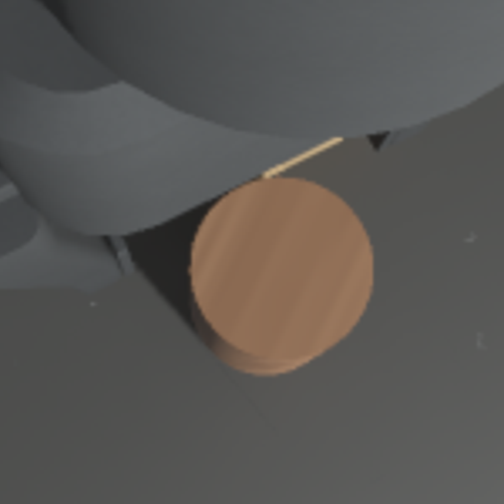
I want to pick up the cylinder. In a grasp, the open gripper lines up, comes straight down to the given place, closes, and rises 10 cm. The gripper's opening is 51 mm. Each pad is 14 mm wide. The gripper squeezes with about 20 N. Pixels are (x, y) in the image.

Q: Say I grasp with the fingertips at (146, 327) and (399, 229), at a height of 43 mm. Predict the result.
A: It's held firmly, and lifts cleanly.
